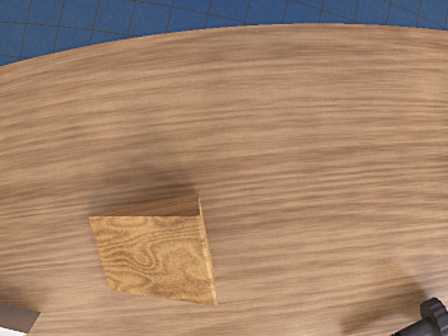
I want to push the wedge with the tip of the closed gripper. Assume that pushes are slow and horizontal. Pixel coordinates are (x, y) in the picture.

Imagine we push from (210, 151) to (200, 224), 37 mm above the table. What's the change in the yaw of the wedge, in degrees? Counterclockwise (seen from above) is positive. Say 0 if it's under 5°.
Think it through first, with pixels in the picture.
In the picture, it goes mostly down.
The center of mass is at (166, 249). Projected to the push's height, it's at (164, 262).
The push's line passes right of the center of mass.
Pushing down, right of the center of mass, turns it clockwise.
Answer: -14
